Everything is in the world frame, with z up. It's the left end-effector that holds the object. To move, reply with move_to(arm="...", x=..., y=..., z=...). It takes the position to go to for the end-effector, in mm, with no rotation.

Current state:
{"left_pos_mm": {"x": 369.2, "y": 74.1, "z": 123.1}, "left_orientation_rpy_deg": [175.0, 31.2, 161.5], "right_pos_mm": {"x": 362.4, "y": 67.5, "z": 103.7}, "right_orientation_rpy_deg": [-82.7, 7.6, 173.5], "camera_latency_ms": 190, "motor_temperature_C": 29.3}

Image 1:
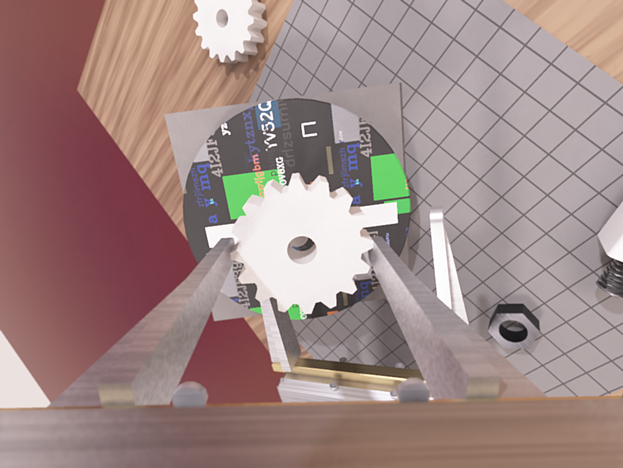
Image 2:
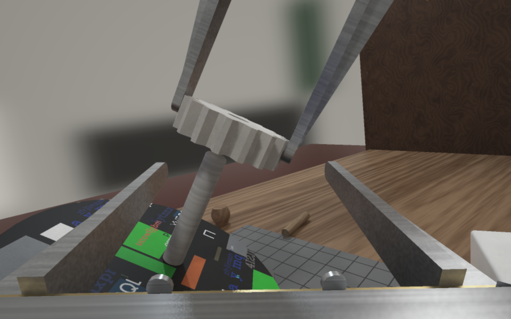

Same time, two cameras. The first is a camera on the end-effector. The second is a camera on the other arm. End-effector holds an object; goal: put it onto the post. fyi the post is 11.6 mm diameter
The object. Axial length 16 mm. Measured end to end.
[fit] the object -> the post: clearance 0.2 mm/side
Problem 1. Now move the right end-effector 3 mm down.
move_to(arm="right", x=362.4, y=67.5, z=100.7)
